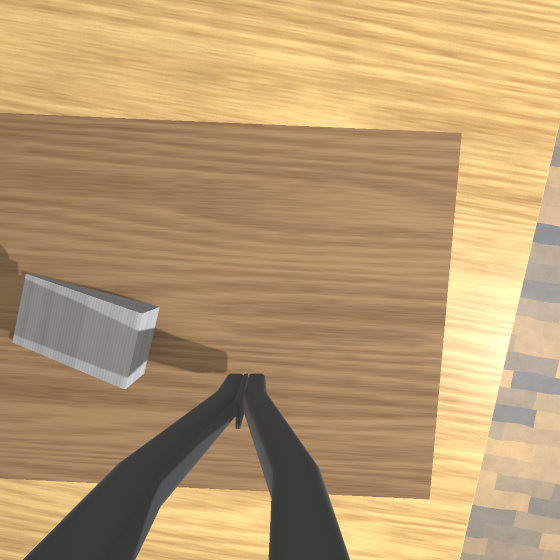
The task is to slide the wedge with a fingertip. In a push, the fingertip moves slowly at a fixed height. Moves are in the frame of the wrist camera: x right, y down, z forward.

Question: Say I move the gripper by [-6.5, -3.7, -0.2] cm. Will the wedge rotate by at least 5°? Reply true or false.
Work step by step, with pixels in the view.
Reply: The push goes from [246, 385] to [120, 315].
In the view, it goes mostly left.
The center of mass is at [96, 331]. Projected to the push's height, it's at [85, 335].
The push's line passes above the center of mass.
Pushing left, above the center of mass, turns it counterclockwise.
Answer: true

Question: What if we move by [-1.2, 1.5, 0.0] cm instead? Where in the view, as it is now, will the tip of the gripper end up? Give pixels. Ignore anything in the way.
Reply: [222, 414]

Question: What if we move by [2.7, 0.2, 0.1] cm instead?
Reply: [296, 388]

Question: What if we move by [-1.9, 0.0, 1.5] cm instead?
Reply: [216, 375]

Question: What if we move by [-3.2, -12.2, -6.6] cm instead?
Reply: [116, 63]
